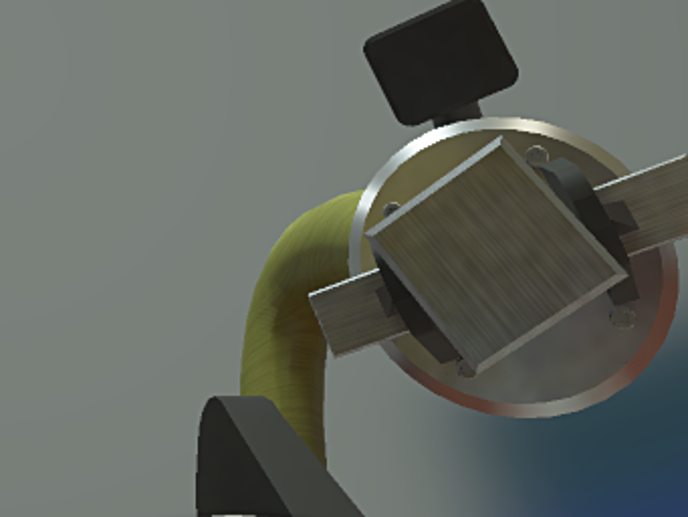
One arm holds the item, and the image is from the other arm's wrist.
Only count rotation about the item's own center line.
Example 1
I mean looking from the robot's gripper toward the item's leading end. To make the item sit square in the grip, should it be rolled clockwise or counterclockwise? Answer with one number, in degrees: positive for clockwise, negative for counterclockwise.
-14
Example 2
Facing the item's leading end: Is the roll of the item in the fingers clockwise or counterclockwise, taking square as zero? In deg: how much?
counterclockwise, 14 degrees
